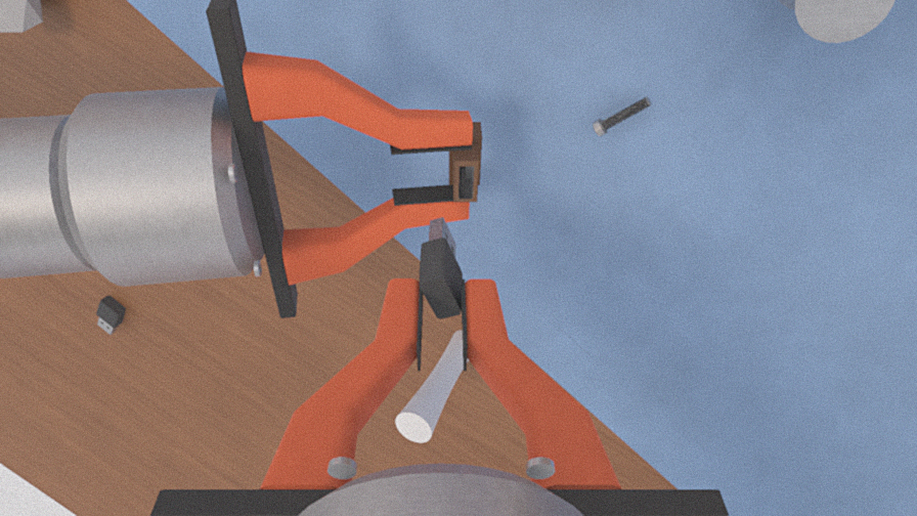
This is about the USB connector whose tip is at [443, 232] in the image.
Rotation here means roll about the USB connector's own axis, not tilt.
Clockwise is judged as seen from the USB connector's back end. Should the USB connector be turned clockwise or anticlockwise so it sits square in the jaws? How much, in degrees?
20.7° clockwise
